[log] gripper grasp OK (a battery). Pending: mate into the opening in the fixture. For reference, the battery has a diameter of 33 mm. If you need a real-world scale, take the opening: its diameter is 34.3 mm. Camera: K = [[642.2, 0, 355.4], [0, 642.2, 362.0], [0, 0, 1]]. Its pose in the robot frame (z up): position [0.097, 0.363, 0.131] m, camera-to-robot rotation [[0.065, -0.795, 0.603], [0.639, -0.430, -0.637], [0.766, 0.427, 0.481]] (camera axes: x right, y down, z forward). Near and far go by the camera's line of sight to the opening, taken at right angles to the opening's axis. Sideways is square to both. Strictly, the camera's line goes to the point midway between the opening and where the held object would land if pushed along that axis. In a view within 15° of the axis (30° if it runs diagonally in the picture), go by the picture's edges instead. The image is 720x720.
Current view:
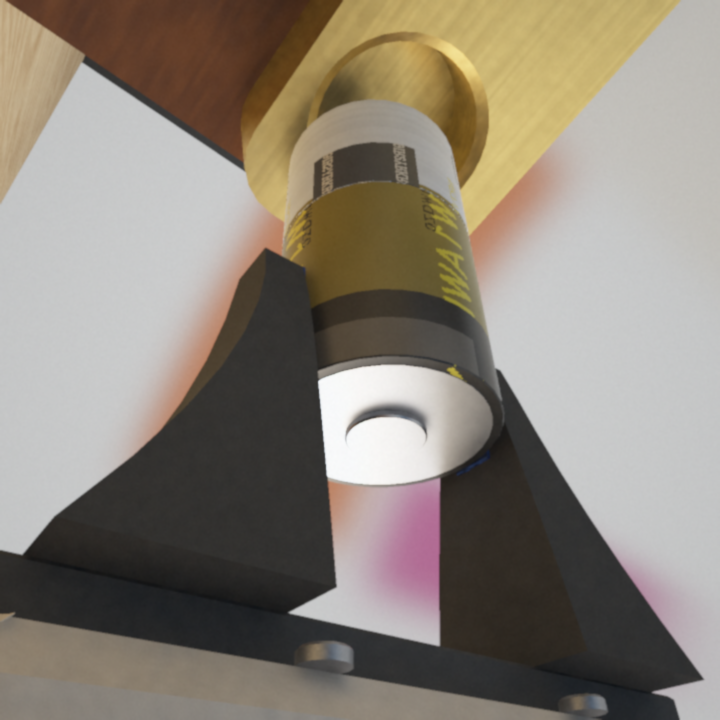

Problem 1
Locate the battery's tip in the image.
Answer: [371, 176]

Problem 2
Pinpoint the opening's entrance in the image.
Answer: [399, 134]

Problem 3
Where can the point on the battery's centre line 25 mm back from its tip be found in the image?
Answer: [376, 260]

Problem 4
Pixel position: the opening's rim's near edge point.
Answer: [355, 60]

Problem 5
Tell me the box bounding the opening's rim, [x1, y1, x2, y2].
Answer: [316, 43, 479, 213]

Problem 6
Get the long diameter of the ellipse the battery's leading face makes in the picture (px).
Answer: 165

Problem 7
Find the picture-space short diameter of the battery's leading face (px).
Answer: 141

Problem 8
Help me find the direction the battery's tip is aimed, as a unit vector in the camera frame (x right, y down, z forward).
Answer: [-0.02, -0.77, 0.64]

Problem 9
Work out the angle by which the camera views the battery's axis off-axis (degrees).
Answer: 34.4

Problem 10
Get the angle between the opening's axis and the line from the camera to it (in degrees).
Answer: 21.6

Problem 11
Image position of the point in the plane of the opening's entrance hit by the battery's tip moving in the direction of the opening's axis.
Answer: [365, 164]

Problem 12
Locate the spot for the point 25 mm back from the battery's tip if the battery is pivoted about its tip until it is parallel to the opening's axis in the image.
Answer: [399, 229]

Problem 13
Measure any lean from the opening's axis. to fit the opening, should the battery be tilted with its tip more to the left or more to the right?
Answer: left

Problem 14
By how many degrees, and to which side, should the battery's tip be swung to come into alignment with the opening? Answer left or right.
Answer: 14.6 degrees, left

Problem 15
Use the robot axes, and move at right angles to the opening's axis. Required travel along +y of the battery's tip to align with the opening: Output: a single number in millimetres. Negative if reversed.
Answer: +8.3

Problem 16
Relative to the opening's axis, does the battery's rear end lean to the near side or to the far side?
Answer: far side

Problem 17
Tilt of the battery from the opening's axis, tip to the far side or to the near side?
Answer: near side

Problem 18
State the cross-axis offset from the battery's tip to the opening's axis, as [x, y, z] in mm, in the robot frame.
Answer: [3.2, 8.3, 2.0]

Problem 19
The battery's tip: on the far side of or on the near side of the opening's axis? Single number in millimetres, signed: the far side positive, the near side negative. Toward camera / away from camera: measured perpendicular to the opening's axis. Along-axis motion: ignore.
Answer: +1.0

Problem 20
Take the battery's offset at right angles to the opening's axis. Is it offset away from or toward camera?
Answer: Away

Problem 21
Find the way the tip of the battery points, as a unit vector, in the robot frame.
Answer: [1.00, -0.08, -0.04]

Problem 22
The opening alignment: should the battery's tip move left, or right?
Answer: right

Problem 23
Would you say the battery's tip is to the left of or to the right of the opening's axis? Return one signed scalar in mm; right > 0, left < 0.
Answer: -9.1

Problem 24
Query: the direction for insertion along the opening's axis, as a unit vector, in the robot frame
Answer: [0.93, -0.36, 0.00]

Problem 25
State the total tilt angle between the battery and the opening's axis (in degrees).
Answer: 16.3
